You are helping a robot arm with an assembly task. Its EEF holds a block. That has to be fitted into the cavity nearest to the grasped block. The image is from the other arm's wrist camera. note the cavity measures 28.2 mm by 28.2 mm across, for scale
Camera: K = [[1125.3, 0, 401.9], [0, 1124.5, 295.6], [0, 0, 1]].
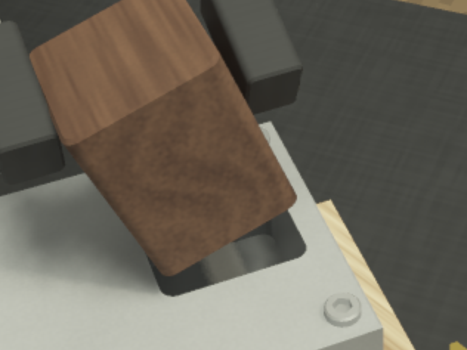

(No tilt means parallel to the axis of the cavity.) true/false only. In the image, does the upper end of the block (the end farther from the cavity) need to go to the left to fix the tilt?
false
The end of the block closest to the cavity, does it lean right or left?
It leans right.
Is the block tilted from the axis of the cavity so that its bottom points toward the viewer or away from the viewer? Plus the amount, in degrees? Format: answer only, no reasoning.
0°
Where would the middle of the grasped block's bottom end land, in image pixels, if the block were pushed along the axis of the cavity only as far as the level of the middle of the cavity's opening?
(215, 230)
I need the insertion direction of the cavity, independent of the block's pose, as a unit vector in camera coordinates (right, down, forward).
[-0.01, 0.65, 0.76]
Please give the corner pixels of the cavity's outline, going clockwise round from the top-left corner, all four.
(123, 198), (261, 158), (311, 254), (163, 300)
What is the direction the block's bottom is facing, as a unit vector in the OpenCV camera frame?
[0.27, 0.57, 0.78]
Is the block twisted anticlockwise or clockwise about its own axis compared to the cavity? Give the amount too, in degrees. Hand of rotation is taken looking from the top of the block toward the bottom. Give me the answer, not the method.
anticlockwise, 2°
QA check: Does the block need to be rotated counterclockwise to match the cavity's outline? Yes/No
No
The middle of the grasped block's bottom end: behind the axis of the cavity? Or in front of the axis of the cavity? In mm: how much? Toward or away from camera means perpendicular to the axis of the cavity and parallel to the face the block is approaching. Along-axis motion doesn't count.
in front, 1.3 mm
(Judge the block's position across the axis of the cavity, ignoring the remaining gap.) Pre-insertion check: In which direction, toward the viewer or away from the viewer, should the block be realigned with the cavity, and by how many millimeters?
Away from the viewer, 1.3 mm
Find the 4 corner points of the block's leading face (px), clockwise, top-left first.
(126, 189), (246, 121), (297, 203), (168, 278)
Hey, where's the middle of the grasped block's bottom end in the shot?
(209, 196)
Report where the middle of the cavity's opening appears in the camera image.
(215, 225)
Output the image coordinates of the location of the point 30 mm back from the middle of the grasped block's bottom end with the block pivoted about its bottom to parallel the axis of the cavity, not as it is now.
(186, 65)
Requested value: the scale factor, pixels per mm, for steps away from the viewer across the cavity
3.8
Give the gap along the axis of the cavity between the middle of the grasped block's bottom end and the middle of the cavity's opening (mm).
9.0 mm
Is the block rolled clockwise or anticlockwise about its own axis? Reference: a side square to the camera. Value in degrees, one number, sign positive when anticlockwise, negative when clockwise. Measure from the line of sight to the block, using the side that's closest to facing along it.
-3
